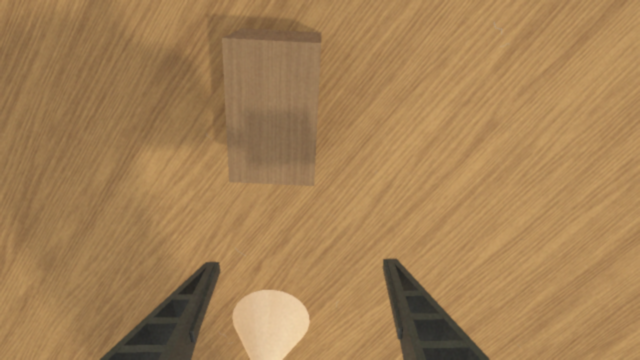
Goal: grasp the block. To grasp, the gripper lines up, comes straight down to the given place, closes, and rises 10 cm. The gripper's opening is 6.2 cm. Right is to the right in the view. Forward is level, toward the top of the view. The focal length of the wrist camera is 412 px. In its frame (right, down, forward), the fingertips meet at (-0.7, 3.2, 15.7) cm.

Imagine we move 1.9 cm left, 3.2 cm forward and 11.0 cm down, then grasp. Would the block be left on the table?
No
